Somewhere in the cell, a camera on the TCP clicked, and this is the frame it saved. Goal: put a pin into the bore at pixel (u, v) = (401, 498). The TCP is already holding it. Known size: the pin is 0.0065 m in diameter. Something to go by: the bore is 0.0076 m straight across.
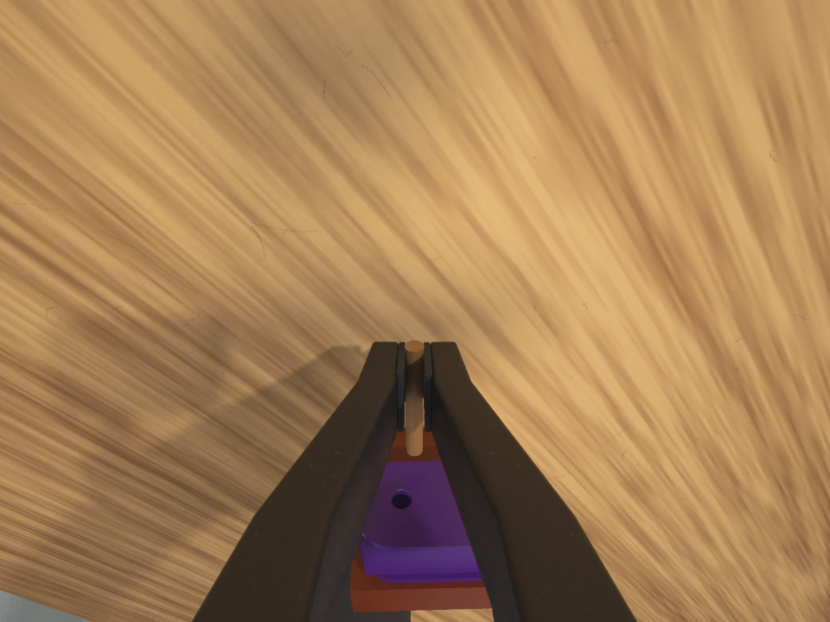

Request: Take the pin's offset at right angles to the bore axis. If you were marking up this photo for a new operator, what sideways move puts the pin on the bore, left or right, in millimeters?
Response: Left, 5.4 mm
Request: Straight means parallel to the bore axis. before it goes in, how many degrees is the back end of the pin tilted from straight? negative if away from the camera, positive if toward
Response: -2°
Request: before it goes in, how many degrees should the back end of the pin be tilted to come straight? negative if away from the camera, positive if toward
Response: +2°
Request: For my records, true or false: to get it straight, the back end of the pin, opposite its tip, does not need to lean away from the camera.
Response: True
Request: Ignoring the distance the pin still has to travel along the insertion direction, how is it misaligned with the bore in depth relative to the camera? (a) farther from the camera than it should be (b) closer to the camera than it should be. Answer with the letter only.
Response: a
